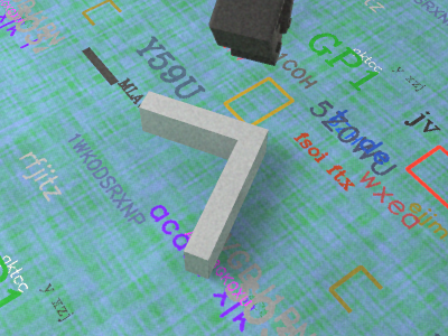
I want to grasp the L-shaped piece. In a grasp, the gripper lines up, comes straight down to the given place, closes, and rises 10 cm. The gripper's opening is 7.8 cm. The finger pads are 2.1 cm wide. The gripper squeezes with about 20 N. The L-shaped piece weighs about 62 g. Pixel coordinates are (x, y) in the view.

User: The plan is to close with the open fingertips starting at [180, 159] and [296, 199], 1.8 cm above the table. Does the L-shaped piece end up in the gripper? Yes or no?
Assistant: Yes
